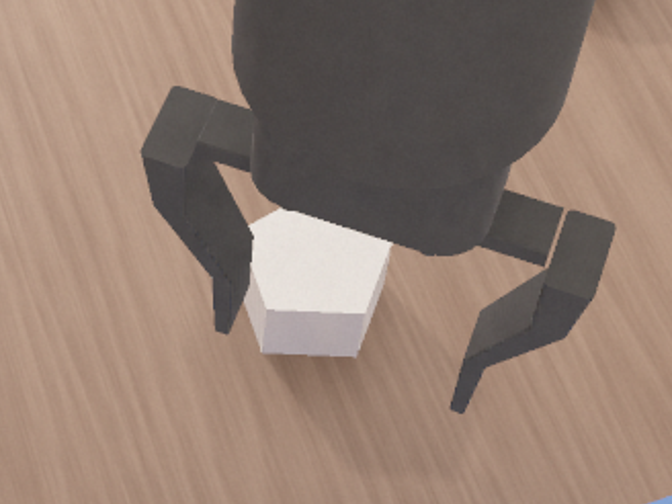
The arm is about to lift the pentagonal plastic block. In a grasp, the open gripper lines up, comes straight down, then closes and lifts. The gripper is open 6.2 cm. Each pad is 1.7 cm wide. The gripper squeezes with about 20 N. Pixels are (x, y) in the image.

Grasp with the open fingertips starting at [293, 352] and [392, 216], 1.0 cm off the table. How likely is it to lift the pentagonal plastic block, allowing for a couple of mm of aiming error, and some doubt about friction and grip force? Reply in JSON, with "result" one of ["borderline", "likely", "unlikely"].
{"result": "borderline"}
